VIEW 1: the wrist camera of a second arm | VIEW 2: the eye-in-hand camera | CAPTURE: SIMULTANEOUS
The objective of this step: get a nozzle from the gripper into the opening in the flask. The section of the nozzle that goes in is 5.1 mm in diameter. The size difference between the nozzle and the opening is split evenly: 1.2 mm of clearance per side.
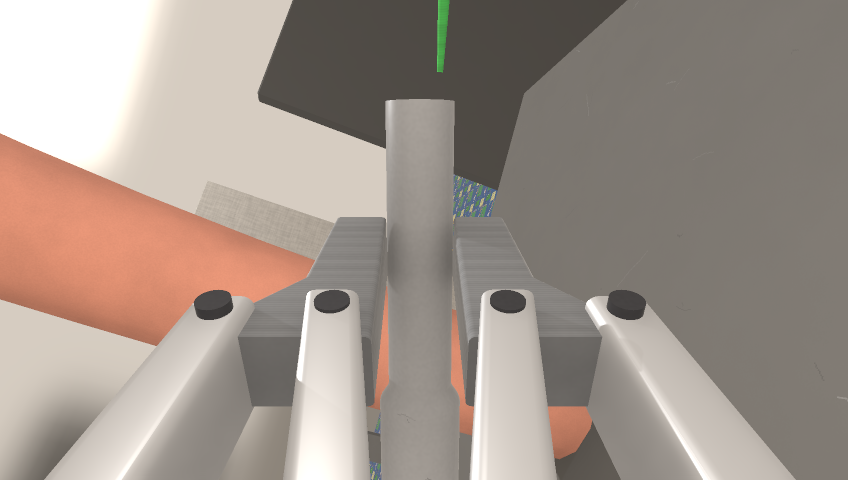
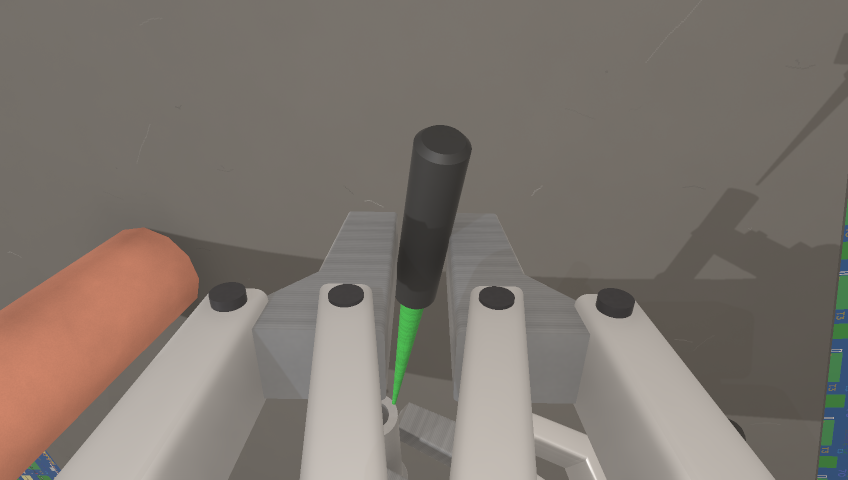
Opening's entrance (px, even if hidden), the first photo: (419, 101)
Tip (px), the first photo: (440, 72)
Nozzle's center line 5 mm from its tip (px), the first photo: (441, 40)
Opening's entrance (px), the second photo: (375, 415)
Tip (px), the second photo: (393, 403)
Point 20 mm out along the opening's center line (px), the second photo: (370, 383)
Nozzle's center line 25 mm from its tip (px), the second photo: (402, 360)
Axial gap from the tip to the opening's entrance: 4.5 mm
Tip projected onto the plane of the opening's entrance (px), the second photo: (394, 409)
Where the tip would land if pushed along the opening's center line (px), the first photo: (439, 99)

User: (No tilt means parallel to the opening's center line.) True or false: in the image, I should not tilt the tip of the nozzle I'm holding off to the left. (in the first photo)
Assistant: True

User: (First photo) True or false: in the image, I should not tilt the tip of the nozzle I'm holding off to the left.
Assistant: True

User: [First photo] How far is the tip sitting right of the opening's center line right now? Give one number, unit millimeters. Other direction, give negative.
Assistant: 3.5

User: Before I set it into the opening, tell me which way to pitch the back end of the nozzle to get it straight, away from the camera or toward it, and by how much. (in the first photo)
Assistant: Away from the camera by 6.0°

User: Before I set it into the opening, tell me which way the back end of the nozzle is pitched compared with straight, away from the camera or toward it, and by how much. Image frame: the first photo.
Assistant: Toward the camera by 6.0°

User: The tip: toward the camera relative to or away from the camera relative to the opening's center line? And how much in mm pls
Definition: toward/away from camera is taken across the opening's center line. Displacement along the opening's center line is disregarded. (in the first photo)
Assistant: Toward, 4.2 mm

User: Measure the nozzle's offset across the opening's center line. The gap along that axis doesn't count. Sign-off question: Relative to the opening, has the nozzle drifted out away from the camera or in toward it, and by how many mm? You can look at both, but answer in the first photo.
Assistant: In toward the camera, 4.2 mm

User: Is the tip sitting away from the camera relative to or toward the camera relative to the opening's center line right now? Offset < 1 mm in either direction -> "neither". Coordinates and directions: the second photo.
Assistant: neither

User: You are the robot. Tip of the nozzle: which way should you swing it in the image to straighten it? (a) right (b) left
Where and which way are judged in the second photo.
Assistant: a

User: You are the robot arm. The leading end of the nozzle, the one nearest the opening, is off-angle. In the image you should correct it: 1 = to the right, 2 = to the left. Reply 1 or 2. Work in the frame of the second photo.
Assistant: 1
